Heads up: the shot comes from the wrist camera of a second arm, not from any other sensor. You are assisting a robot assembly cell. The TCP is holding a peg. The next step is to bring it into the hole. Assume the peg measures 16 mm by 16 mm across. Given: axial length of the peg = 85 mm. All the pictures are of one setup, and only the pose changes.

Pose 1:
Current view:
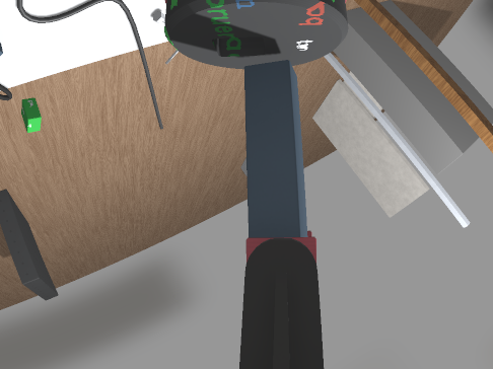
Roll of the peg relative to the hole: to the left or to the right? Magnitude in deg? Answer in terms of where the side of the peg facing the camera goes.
11° left

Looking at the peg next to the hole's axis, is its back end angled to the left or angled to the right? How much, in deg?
1° right

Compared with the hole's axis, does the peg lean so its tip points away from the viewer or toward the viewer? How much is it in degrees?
6° away

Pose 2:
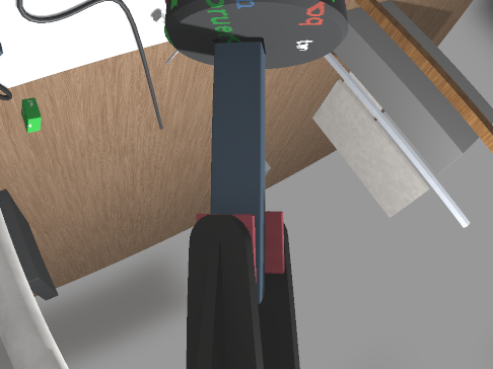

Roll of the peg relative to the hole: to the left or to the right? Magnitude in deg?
2° left

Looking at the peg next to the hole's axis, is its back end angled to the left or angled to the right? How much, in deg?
1° left

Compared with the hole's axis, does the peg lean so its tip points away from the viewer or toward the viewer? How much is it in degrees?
2° toward
